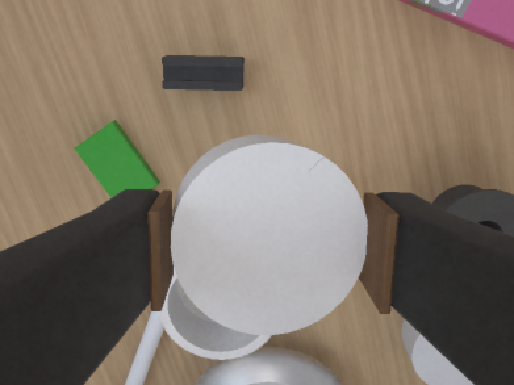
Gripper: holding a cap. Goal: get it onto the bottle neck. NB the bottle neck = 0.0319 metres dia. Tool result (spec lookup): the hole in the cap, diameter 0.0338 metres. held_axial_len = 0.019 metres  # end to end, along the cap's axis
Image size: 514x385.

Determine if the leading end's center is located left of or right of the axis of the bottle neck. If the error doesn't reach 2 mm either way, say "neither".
right

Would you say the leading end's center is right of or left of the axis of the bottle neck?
right

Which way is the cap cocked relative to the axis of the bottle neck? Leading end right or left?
left

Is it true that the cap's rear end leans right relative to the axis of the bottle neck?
yes

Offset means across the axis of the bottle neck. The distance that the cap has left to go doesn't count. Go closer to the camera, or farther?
Farther.

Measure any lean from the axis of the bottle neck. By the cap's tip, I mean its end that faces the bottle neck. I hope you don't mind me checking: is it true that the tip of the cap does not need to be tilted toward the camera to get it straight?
No

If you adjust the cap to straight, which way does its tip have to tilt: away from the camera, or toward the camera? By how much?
Toward the camera, 7.3 degrees

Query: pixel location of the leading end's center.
[257, 219]

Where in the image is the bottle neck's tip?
[218, 307]

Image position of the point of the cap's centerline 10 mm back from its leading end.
[264, 230]

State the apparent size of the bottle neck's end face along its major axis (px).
121 px

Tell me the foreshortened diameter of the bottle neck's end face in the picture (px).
106 px

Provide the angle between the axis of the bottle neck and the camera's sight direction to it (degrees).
29.3°

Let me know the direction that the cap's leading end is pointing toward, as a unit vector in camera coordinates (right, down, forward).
[-0.09, -0.23, 0.97]

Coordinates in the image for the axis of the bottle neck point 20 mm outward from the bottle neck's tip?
[211, 352]

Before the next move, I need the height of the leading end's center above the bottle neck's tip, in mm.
4.5 mm

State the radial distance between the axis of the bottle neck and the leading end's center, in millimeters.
27.1 mm

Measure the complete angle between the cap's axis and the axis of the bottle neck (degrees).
10.3°
